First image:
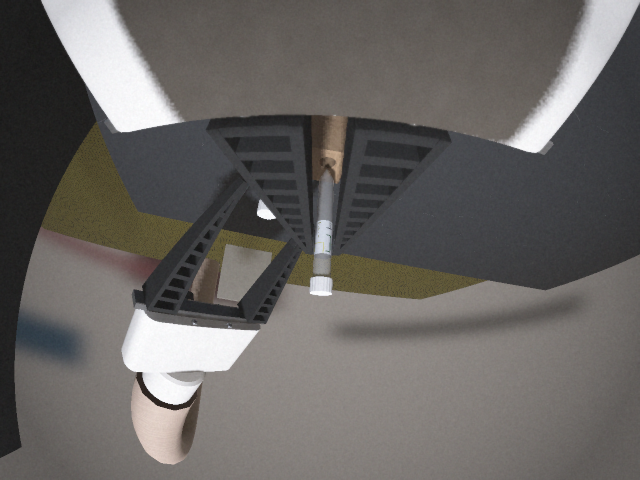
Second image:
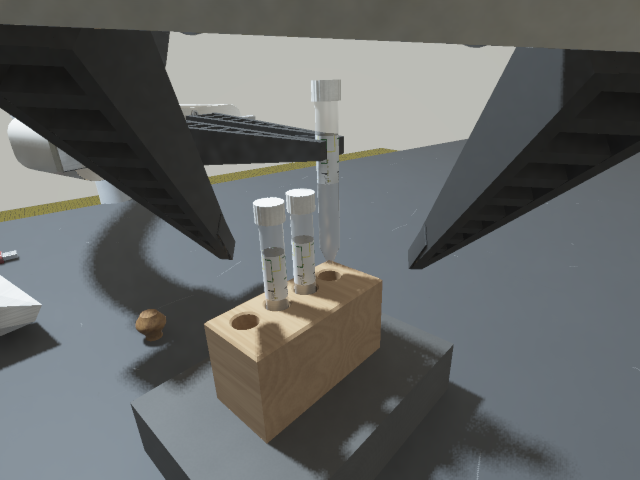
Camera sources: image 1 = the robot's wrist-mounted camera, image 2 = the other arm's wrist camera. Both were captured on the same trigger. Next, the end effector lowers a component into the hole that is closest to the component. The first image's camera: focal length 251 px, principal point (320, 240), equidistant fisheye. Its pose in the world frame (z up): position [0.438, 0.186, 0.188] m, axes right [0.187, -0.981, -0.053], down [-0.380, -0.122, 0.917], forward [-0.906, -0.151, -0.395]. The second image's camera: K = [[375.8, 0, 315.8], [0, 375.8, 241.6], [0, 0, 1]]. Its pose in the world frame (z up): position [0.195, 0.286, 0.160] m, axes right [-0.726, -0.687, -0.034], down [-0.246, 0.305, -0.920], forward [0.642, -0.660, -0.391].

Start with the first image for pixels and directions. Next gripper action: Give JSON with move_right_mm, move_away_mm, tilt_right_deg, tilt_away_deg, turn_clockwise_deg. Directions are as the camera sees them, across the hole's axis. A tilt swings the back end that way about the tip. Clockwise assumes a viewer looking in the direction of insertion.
{"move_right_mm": 0.0, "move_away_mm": -0.3, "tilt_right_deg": 0, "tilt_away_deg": 0, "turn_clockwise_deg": 0}
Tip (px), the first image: (326, 170)
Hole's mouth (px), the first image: (327, 163)
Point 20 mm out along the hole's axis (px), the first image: (326, 186)
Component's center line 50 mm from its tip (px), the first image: (323, 237)
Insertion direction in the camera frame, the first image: [0.05, -0.92, 0.40]
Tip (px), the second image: (329, 263)
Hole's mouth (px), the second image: (329, 274)
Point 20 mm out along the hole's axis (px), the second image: (328, 237)
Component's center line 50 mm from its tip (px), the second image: (327, 161)
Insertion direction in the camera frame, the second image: [0.03, 0.92, 0.39]
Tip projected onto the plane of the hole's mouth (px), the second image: (330, 274)
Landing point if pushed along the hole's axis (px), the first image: (327, 163)
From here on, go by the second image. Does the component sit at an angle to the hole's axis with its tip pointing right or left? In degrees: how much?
0°
